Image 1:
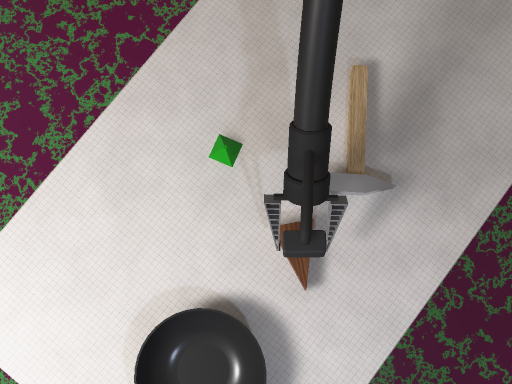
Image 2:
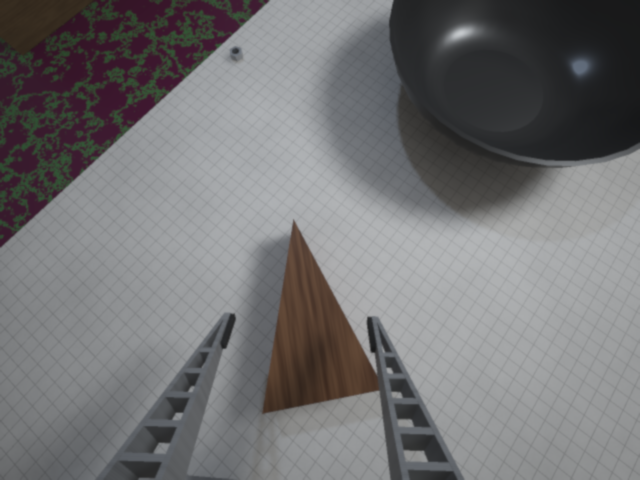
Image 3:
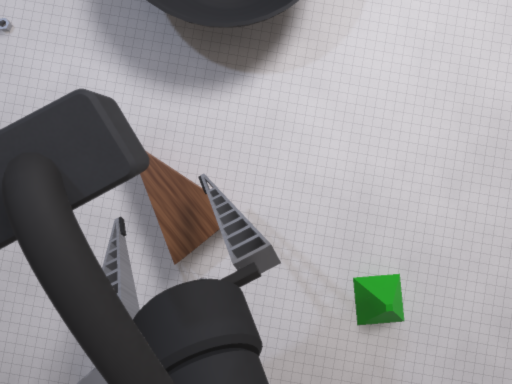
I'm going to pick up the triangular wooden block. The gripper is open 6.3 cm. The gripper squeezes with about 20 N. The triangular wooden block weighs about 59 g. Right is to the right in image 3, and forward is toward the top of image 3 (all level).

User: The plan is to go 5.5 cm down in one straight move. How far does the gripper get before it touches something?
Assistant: About 3.4 cm
